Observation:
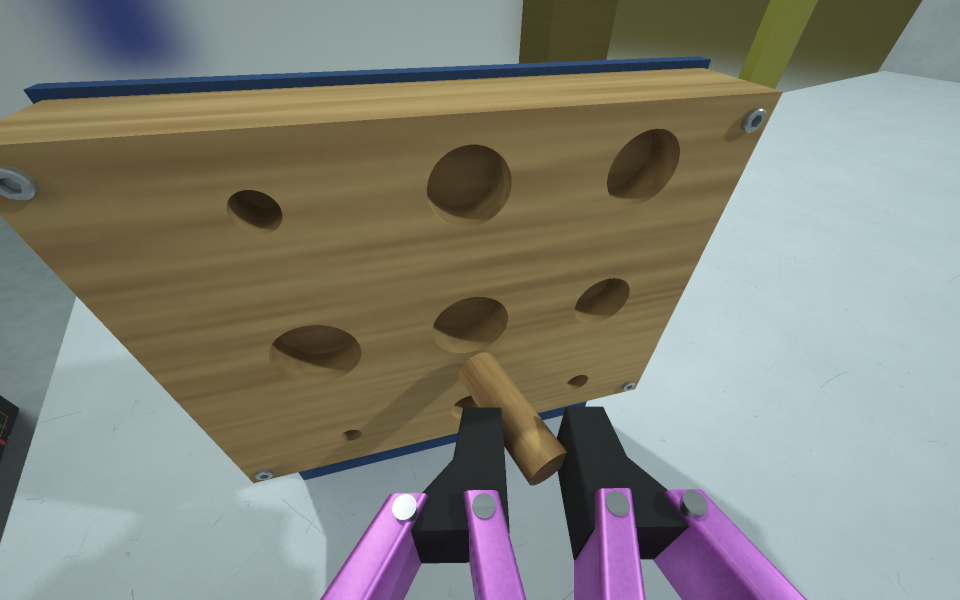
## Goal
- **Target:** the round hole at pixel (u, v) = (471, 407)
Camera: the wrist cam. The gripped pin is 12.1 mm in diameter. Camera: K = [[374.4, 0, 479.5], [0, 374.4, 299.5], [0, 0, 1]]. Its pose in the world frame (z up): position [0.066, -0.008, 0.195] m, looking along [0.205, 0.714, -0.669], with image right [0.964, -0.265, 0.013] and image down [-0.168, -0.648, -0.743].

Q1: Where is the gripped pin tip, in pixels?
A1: (476,367)
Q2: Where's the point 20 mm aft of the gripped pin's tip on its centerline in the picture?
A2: (513,419)
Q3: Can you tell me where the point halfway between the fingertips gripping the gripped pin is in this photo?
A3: (529,430)
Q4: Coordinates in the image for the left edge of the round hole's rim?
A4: (454,413)
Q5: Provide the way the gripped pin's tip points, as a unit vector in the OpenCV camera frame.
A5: [-0.51, -0.59, 0.62]
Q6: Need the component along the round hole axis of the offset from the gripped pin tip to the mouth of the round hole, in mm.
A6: 4.6 mm
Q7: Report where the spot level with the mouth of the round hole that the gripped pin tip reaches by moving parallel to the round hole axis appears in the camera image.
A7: (472,355)
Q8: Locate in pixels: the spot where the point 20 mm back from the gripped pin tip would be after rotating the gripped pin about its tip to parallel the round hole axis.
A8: (495,425)
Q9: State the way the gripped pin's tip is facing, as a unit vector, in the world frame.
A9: [-0.27, 0.96, 0.01]
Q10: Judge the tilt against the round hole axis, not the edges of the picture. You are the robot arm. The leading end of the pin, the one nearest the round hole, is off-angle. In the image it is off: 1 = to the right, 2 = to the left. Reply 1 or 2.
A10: 2
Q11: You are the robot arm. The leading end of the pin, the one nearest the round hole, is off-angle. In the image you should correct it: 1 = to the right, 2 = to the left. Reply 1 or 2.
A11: 1
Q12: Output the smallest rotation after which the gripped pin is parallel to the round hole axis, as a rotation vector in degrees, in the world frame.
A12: [-1, 0, -15]
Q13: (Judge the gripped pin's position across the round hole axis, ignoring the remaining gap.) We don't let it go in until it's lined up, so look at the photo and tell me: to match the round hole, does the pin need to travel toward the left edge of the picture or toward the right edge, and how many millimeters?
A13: Toward the left edge, 5.4 mm
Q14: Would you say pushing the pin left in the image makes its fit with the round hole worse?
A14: No
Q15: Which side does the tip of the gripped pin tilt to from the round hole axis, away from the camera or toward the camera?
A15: Toward
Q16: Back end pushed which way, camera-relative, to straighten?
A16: Toward the camera.
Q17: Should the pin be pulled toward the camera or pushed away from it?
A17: pushed
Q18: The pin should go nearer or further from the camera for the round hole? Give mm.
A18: Further, 28.5 mm.
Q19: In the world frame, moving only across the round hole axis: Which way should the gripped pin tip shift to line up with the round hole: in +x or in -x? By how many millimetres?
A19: -x, 0.4 mm
